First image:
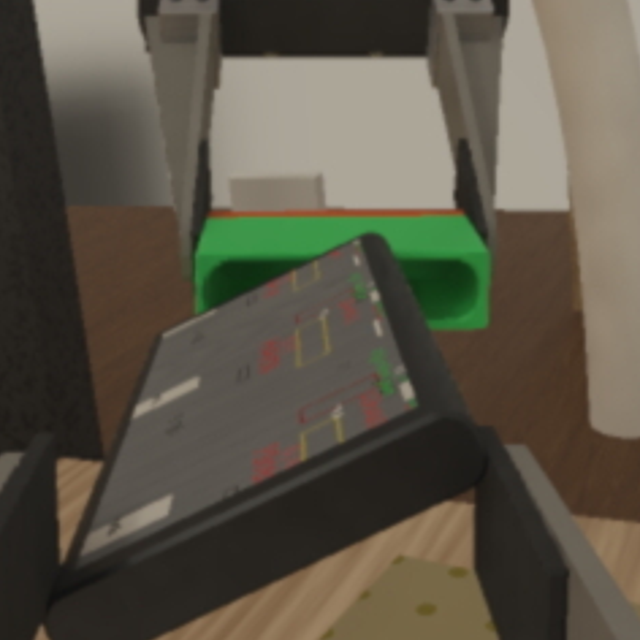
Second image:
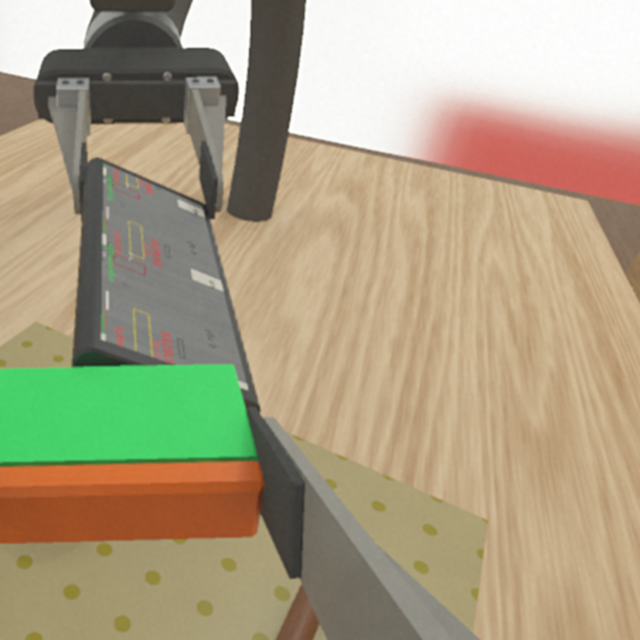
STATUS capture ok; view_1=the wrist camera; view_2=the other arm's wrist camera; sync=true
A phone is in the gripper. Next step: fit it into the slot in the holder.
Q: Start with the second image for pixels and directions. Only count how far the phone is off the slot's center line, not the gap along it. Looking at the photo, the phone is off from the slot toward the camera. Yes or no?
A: No

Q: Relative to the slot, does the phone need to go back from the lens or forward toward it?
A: Forward toward the lens, 2.6 mm.

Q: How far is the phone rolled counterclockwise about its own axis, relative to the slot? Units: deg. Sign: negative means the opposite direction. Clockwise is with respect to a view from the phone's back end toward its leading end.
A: 26

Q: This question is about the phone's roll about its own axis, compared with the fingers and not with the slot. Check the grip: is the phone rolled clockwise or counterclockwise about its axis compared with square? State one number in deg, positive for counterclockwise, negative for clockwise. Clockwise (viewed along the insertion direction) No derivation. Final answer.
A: 26

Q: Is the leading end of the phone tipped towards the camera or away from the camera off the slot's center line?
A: away

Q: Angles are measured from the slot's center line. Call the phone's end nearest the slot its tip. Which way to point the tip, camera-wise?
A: Toward the camera.
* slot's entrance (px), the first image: [343, 291]
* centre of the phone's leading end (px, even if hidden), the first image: [272, 303]
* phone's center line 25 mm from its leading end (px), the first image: [271, 332]
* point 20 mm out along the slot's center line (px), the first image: [347, 320]
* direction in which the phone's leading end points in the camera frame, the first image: [-0.04, -0.18, 0.98]
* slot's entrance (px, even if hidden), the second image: [113, 391]
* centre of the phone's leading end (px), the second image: [170, 391]
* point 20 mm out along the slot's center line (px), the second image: [113, 348]
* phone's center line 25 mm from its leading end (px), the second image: [163, 333]
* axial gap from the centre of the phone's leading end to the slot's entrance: 2.1 mm
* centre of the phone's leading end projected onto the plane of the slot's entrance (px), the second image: [170, 396]
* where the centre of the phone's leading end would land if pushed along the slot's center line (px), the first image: [272, 300]

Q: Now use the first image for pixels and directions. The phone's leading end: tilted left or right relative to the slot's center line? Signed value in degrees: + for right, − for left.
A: -1

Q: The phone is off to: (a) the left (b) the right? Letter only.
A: a
